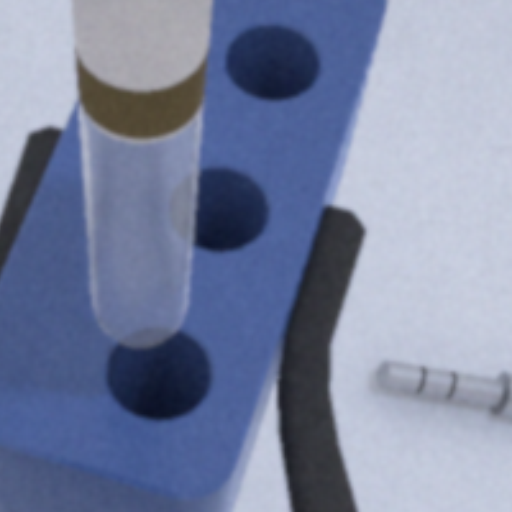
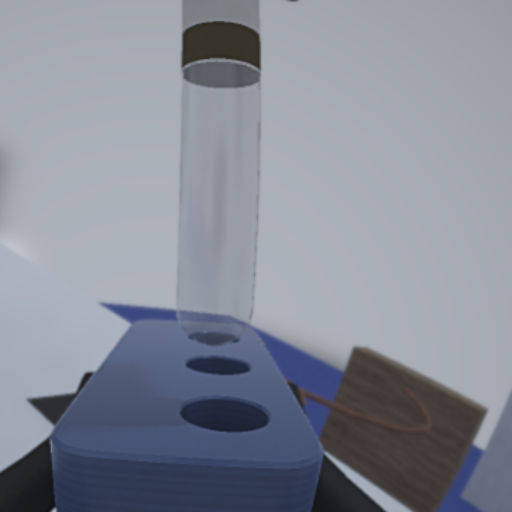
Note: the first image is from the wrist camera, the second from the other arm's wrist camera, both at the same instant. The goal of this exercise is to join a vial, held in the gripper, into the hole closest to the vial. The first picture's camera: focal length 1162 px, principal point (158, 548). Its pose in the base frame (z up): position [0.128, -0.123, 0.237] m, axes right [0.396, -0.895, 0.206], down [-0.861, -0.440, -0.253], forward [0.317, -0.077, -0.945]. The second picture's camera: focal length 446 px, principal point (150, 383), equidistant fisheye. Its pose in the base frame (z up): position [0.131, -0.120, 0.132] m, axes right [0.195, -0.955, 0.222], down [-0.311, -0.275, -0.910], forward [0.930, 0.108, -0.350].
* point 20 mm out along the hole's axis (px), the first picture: (163, 280)
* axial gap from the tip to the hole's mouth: 10.0 mm
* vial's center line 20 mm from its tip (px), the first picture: (140, 217)

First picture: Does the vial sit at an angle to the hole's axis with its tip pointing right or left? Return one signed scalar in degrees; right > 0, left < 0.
0
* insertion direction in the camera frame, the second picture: [-0.03, 0.95, 0.32]
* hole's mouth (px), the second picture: (225, 412)
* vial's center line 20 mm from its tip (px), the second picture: (219, 198)

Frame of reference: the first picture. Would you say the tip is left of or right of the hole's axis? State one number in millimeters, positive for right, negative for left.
-2.4

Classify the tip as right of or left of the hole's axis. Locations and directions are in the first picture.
left
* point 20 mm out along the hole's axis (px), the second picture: (235, 273)
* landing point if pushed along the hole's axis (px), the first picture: (139, 365)
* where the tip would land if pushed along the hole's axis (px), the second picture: (208, 411)
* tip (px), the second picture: (212, 344)
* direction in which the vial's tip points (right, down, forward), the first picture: [-0.02, 0.34, 0.94]
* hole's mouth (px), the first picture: (158, 371)
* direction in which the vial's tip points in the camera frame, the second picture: [-0.02, 0.95, 0.32]
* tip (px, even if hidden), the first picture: (139, 323)
